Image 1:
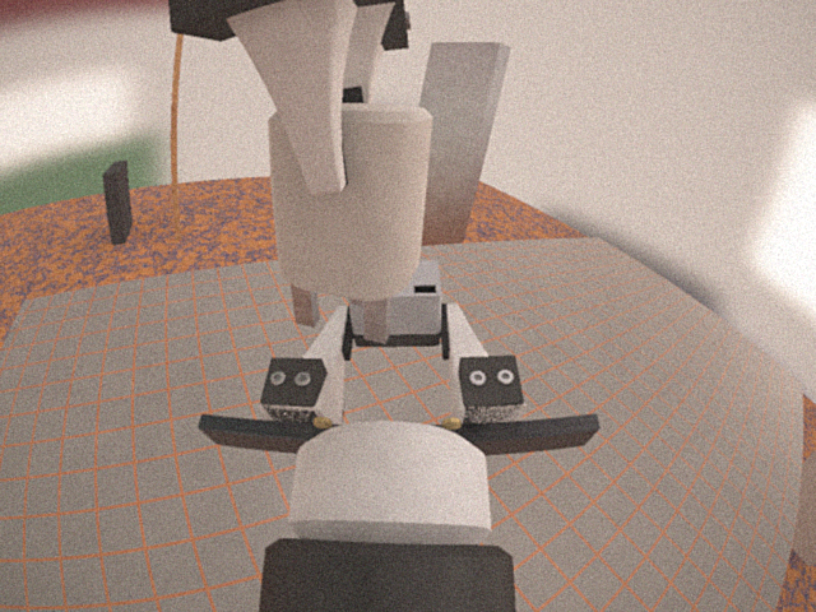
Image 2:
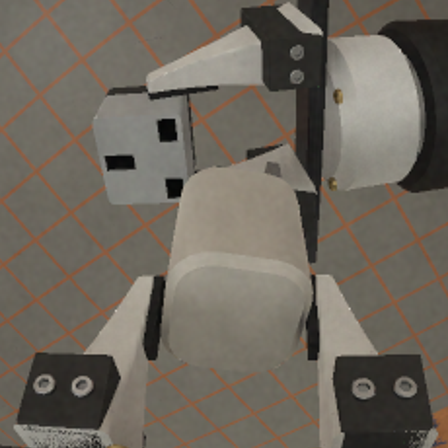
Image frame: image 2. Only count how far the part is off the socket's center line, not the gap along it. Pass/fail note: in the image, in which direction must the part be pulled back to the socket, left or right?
Left
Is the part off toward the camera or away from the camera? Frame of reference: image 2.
away from the camera
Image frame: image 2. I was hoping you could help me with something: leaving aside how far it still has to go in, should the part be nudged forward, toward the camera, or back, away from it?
forward
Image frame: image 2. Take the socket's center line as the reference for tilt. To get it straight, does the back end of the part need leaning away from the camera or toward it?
Away from the camera
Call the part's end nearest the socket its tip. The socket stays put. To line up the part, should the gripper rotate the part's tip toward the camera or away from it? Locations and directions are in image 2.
Rotate the tip 6° toward the camera.
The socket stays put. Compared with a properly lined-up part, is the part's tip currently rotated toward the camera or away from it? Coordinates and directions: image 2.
The tip is rotated 6° away from the camera.
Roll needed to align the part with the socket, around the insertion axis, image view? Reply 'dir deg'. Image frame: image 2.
ccw 13
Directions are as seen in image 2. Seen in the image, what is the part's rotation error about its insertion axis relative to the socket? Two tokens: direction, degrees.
clockwise 13
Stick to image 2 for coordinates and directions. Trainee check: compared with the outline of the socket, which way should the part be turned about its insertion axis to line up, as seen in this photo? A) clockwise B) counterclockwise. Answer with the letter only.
B
